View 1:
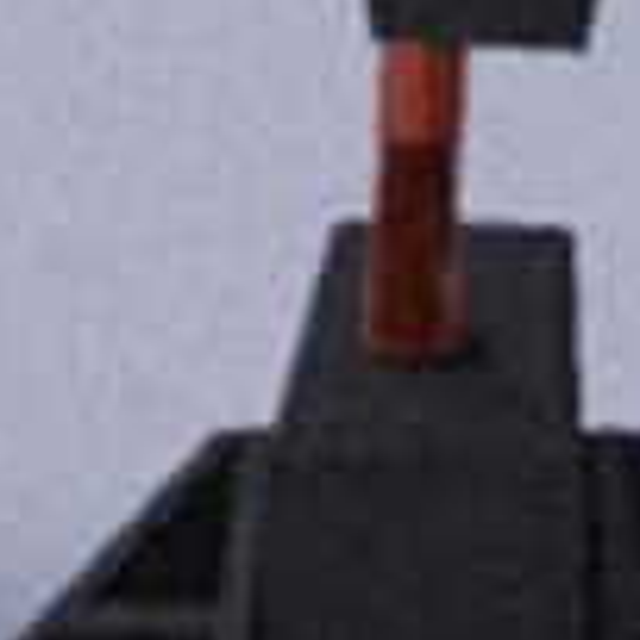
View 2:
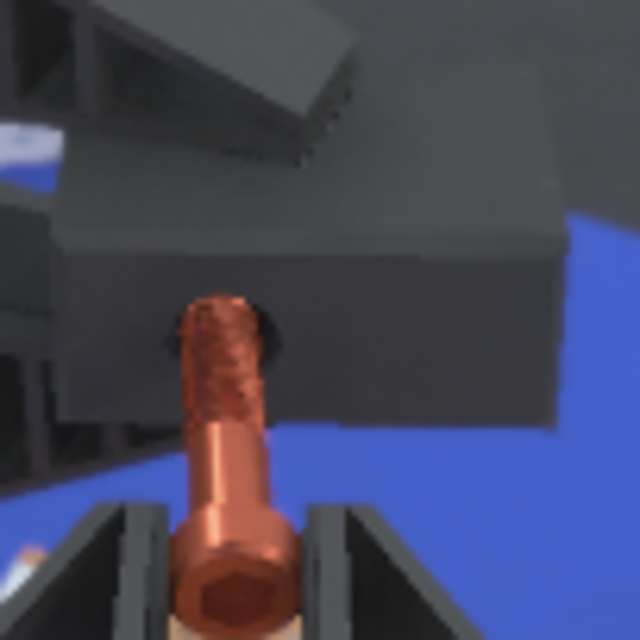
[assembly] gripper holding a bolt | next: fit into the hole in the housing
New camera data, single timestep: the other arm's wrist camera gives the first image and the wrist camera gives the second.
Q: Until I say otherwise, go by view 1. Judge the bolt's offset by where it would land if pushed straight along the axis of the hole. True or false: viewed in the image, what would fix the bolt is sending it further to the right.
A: True
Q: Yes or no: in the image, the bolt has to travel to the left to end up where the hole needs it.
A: No
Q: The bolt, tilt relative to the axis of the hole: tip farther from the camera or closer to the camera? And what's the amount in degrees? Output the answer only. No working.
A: closer, 4°
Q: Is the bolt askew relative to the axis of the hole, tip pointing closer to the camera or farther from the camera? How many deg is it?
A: closer, 4°
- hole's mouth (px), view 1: [440, 347]
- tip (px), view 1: [407, 343]
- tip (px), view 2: [218, 324]
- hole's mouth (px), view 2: [223, 342]
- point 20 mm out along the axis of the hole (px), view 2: [216, 572]
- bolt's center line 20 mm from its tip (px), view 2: [234, 563]
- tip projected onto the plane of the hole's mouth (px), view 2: [218, 321]
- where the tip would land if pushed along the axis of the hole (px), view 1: [407, 349]
